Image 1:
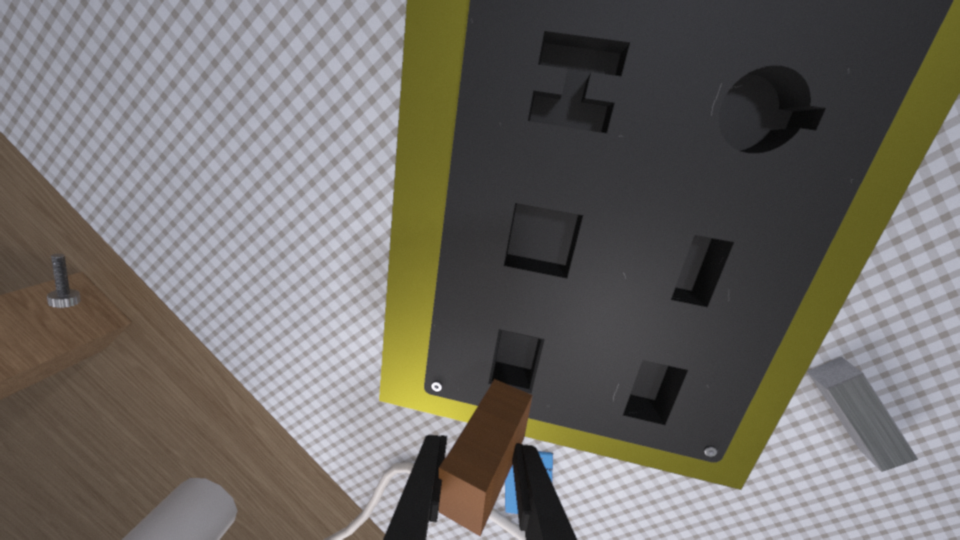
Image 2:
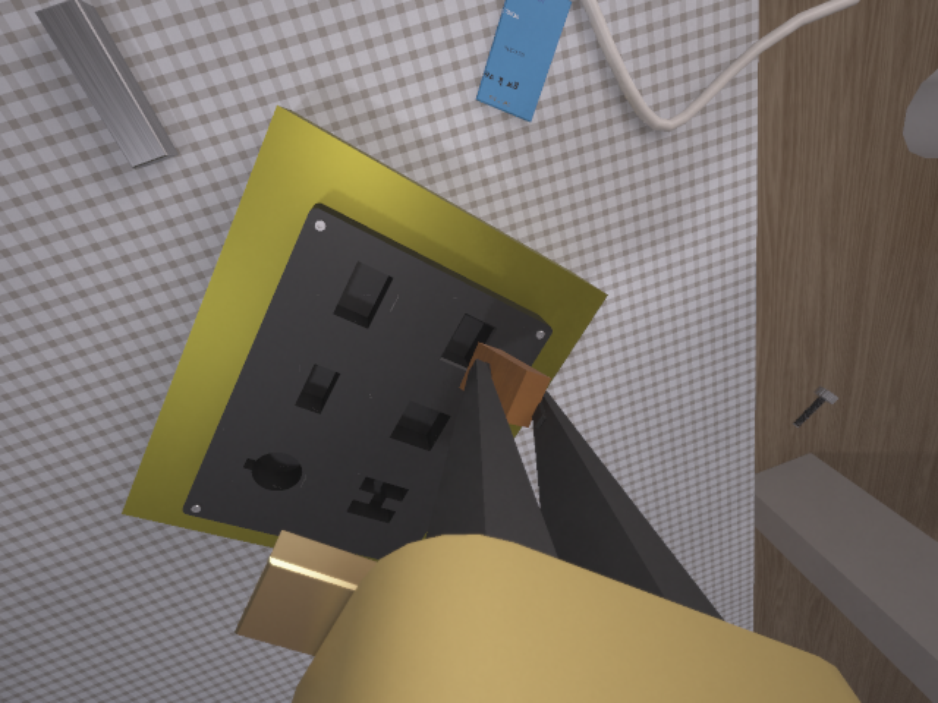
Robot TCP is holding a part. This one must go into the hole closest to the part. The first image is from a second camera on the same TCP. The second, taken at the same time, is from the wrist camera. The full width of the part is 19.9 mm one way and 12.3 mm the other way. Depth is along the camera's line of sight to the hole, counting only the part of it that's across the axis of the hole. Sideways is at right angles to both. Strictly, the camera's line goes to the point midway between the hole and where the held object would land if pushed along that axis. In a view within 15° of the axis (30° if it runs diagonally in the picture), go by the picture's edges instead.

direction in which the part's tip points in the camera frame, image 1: [0.44, -0.43, 0.79]

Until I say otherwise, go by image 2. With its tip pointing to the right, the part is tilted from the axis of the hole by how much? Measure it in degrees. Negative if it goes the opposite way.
-18

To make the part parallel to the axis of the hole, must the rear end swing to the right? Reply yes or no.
no
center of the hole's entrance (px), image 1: [515, 362]
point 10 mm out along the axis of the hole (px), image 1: [513, 377]
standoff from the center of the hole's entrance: 26.5 mm
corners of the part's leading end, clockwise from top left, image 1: [494, 379], [532, 395], [524, 438], [489, 422]
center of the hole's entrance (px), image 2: [468, 343]
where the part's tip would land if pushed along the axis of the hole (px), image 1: [516, 362]

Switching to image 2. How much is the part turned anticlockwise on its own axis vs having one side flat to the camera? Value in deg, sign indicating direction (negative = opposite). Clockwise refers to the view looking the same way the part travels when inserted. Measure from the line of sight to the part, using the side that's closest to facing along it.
13
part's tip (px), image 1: [509, 409]
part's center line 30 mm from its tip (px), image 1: [464, 496]
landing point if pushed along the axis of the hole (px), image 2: [467, 343]
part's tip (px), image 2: [480, 368]
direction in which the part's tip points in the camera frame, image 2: [-0.51, -0.34, 0.79]
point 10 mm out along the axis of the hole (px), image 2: [472, 352]

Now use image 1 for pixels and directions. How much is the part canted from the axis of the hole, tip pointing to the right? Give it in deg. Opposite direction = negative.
16

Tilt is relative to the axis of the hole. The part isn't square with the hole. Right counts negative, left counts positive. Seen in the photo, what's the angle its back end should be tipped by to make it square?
-16°
